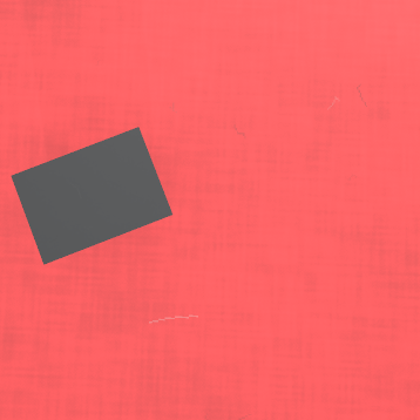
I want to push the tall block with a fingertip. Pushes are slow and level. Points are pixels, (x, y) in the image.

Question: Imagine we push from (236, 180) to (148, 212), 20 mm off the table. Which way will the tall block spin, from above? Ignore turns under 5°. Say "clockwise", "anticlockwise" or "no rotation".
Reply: clockwise
